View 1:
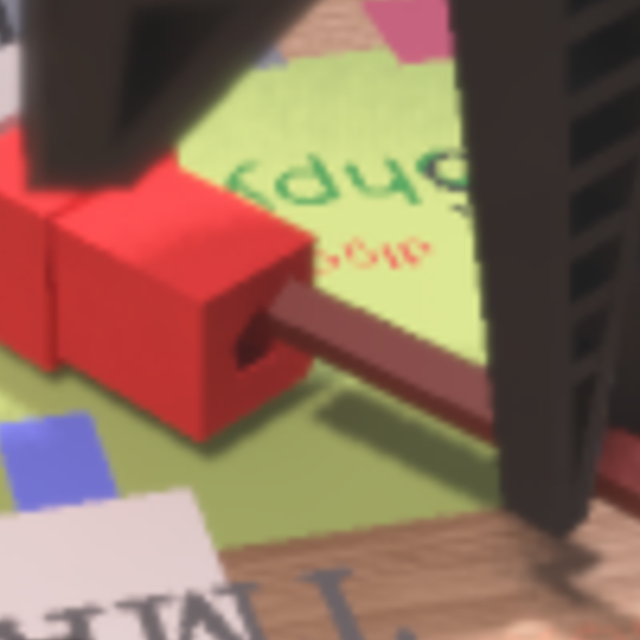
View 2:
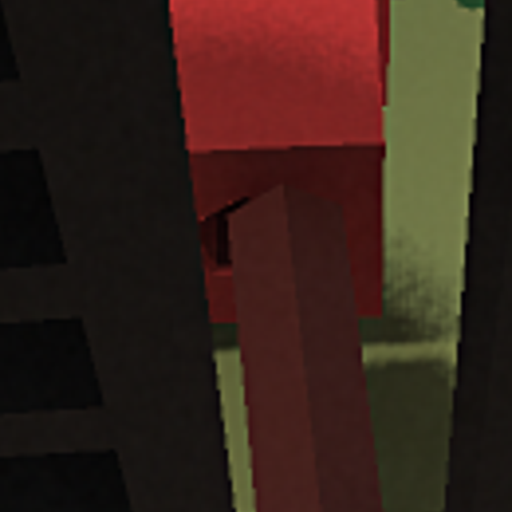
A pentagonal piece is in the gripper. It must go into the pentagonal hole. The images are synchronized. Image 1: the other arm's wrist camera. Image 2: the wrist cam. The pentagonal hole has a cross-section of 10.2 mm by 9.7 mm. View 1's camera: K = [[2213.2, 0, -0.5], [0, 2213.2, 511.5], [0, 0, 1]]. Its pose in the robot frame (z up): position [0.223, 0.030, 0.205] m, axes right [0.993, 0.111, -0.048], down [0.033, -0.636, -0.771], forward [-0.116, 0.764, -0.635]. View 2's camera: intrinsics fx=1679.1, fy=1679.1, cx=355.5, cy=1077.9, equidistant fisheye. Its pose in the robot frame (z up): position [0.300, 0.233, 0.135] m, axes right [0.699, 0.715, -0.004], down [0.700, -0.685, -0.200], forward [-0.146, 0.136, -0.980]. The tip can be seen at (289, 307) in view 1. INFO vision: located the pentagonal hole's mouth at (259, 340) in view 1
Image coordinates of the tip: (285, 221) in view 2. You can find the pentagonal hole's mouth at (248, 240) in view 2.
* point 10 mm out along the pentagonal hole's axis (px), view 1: (310, 368)
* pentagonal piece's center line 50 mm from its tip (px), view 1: (586, 451)
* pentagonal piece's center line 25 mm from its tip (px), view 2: (312, 459)
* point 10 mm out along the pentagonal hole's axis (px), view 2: (249, 326)
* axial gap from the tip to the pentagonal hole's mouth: 2 mm
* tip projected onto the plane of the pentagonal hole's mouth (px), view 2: (284, 200)
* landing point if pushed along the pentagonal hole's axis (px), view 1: (276, 300)

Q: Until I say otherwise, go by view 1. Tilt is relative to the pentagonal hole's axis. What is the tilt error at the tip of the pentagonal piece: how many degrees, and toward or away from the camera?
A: 3° toward the camera

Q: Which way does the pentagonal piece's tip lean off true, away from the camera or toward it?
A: Toward

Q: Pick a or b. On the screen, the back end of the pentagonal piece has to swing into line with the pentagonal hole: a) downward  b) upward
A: a
